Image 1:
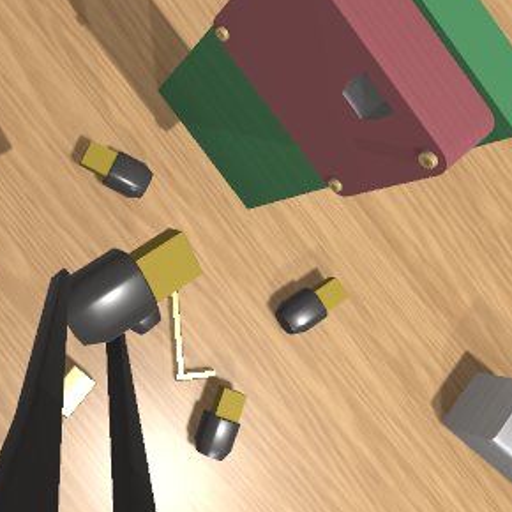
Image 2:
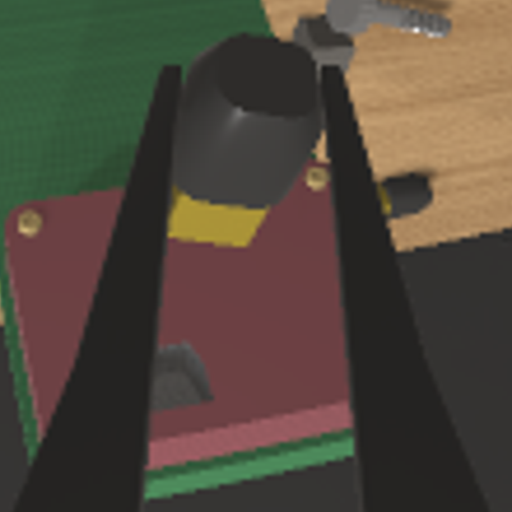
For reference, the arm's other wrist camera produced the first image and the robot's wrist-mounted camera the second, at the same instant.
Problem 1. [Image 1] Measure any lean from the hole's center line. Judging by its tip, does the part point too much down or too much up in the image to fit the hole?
down
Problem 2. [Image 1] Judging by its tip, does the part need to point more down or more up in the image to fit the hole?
up
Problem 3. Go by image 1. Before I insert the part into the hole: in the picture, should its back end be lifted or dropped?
Dropped
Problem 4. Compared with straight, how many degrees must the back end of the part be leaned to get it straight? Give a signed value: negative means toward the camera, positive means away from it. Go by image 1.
+4.6°
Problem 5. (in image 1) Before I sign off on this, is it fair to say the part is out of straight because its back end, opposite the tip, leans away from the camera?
No
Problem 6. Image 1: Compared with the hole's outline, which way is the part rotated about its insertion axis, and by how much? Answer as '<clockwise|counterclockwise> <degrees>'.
clockwise 15.1
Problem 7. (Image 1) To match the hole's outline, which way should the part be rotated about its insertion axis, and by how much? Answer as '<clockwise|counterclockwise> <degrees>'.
counterclockwise 15.1
